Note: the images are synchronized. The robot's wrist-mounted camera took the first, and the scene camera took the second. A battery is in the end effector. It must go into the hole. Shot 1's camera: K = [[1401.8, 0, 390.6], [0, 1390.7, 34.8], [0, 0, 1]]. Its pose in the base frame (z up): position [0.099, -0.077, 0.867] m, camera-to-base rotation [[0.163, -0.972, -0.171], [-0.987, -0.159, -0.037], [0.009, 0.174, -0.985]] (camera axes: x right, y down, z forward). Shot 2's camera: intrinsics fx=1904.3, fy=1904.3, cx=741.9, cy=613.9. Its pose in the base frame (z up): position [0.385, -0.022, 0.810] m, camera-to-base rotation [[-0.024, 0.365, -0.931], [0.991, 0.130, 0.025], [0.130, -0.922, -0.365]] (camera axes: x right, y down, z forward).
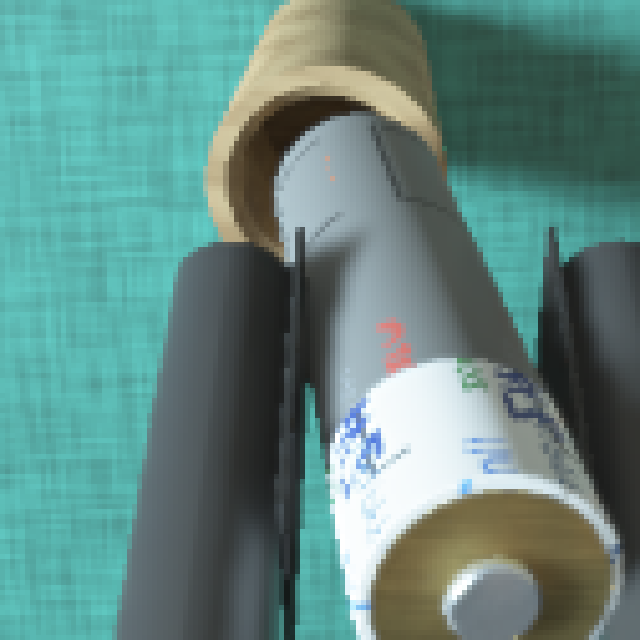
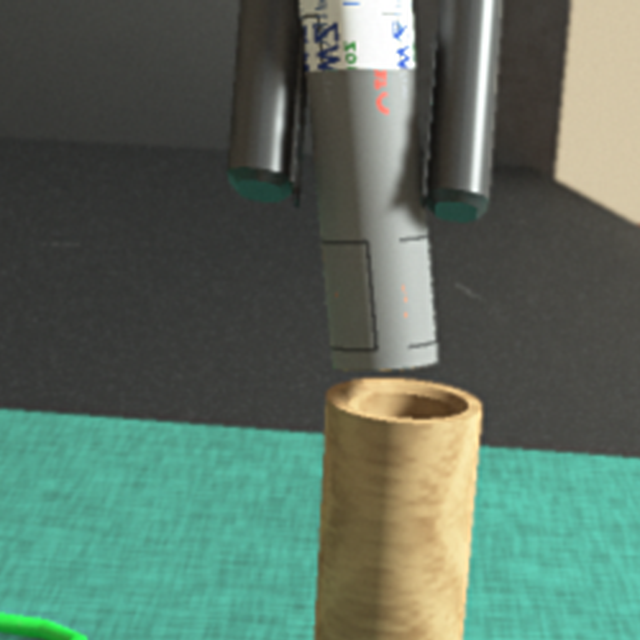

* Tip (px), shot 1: (358, 189)
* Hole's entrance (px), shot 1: (326, 182)
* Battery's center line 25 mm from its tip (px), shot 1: (394, 300)
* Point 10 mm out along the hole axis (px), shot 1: (323, 207)
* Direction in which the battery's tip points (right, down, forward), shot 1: [-0.16, -0.31, 0.94]
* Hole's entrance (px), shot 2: (404, 400)
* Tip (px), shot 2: (385, 365)
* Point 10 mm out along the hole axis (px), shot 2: (408, 346)
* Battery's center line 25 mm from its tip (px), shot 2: (373, 221)
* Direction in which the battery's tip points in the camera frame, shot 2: [0.04, 0.97, 0.25]
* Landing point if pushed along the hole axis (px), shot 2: (383, 399)
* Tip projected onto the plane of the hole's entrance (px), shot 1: (359, 173)
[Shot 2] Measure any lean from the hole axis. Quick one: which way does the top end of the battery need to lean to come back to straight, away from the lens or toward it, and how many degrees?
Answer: Toward the lens, 8°
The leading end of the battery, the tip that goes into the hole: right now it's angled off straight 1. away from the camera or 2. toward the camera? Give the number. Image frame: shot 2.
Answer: 2
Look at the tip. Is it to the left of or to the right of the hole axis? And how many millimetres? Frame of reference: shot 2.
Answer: 3.8 mm left
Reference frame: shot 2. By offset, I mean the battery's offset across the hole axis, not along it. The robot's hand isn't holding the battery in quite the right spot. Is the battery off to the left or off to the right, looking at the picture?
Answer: It's off to the left.
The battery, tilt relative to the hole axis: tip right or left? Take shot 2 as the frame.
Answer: Right
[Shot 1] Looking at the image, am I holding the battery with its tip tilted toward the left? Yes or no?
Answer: Yes
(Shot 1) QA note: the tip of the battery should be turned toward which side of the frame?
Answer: Right
